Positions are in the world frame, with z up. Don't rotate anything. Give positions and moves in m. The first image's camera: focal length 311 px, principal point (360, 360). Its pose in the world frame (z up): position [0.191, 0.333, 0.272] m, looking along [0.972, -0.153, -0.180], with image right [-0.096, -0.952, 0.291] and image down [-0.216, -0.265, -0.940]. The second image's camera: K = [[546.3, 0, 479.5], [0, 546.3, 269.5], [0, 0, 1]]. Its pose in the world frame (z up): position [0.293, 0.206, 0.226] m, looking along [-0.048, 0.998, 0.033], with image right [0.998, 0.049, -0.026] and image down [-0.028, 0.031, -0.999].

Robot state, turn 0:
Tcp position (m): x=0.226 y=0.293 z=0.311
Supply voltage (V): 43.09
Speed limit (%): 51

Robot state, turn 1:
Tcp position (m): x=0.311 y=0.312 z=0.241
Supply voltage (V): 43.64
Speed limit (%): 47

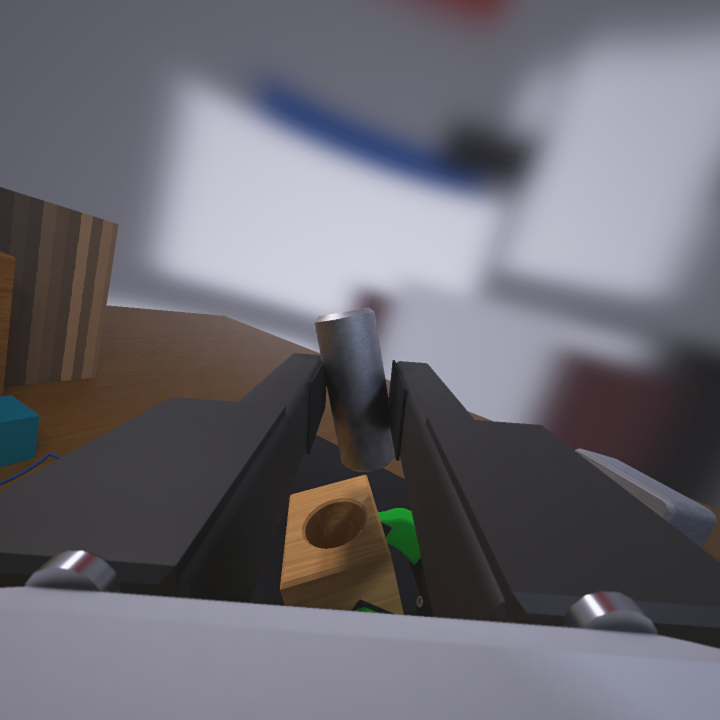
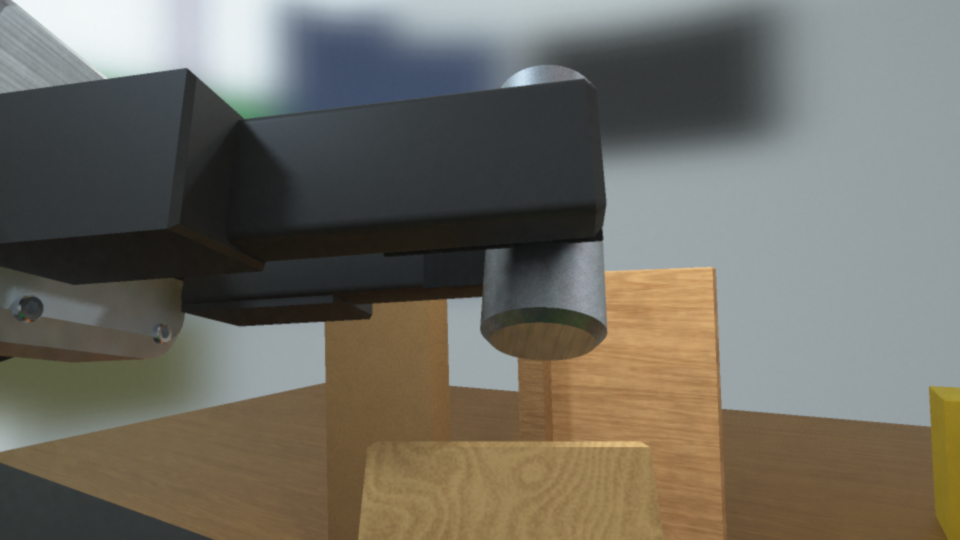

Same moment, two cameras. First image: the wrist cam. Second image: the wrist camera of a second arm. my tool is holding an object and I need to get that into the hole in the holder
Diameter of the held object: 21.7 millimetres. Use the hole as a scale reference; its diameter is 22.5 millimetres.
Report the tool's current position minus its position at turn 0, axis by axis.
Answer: x=0.085 y=0.019 z=-0.070
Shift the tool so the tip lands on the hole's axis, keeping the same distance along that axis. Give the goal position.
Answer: x=0.302 y=0.327 z=0.233
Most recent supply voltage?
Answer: 43.64 V
